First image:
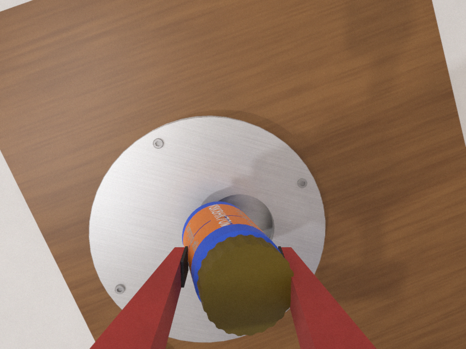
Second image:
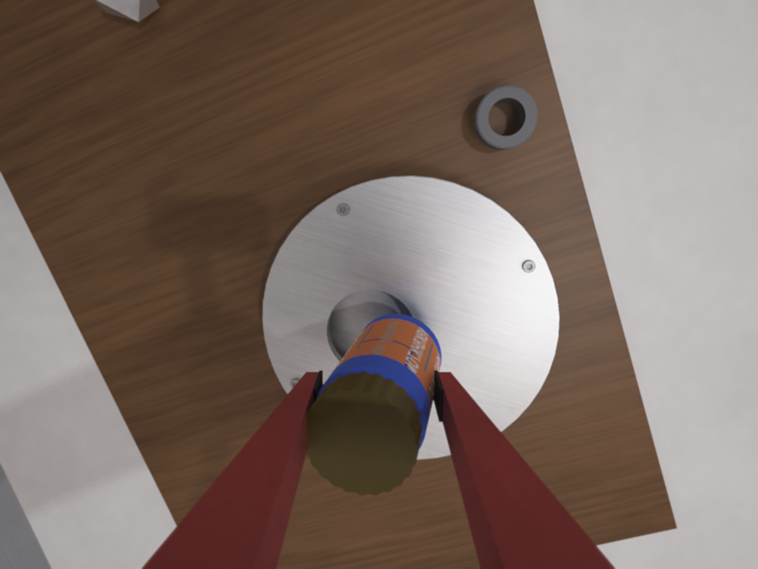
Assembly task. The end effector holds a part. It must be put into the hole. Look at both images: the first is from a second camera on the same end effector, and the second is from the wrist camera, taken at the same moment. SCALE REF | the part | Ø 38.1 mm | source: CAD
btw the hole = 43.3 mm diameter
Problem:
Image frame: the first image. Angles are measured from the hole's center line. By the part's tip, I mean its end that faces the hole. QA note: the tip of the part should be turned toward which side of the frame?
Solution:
Right
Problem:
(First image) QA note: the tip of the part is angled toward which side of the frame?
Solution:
Left
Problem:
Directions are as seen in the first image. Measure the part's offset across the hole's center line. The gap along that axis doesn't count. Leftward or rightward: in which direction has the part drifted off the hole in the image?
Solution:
Leftward
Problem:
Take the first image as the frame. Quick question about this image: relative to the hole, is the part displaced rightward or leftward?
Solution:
It's displaced leftward.
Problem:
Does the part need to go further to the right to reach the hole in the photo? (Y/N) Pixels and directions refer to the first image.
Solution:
Y
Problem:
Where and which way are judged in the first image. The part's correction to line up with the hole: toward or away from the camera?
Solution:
Away
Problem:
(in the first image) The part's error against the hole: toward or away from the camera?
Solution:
Toward
